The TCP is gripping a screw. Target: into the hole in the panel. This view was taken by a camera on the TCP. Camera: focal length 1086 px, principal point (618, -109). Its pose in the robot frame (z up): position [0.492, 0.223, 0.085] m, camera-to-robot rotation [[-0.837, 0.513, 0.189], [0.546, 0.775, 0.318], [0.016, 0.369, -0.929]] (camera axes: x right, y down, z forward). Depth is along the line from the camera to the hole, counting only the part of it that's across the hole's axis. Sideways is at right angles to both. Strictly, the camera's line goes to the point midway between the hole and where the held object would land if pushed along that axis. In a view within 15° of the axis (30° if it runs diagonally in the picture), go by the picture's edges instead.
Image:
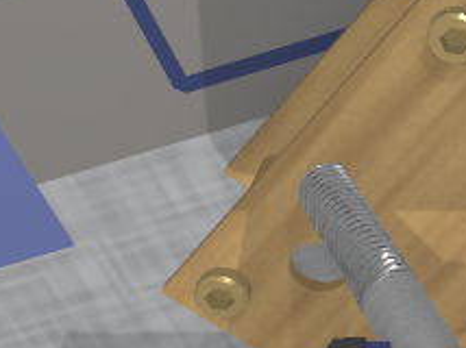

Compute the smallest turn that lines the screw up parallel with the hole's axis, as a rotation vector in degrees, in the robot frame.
[19, 26, 0]

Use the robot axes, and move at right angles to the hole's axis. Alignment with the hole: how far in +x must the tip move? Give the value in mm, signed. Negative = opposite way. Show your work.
Move right ≈ 2.8 mm, along [-0.58, 0.82, 0.00]
Move away from the camera ≈ 13.8 mm, along [0.82, 0.58, 0.00]
x: 2.8 × -0.58 + 13.8 × 0.82 = 9.7 mm
So: 9.7

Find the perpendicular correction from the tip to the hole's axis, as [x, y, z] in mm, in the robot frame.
[9.7, 10.3, 0.0]

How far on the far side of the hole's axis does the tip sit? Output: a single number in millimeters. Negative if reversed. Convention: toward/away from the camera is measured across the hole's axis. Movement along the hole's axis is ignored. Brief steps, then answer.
Tip at (323, 184), hole at (319, 267)
Gap along the axis ≈ 2.8 mm
Pushed straight in, it lands at (328, 169)
Its miss has a component of 96.9 px toward the camera
Scale that way ≈ 7.01 px/mm
Offset = 96.9 / 7.01 = 13.8 mm
So: -13.8

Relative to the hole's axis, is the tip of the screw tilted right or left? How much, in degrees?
Left, 30 deg

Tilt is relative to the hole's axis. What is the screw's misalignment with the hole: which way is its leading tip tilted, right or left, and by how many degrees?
Left, 30 degrees

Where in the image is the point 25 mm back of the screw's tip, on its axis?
(411, 331)

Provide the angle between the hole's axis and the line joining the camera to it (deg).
43 deg

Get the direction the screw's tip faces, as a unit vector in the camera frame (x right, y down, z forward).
[-0.54, -0.34, 0.77]

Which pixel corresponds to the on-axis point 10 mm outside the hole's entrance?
(297, 330)

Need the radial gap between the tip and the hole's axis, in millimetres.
14.1 mm
